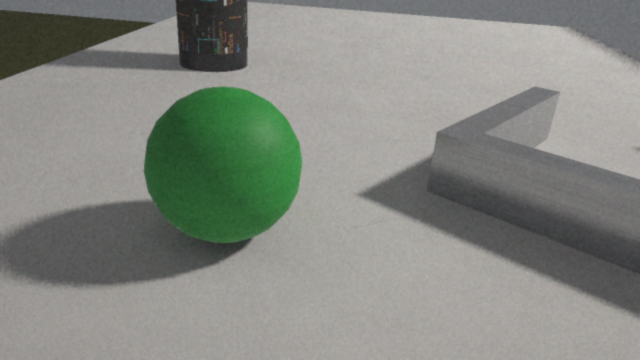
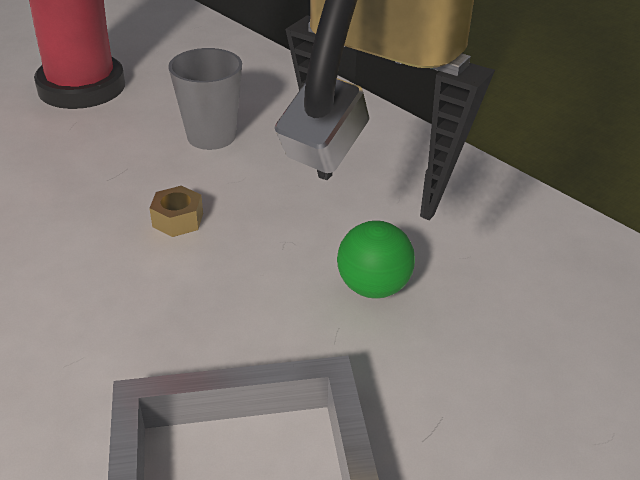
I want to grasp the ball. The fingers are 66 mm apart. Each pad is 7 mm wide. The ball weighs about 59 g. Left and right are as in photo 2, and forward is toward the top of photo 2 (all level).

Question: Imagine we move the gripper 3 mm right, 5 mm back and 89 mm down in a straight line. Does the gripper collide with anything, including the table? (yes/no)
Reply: no
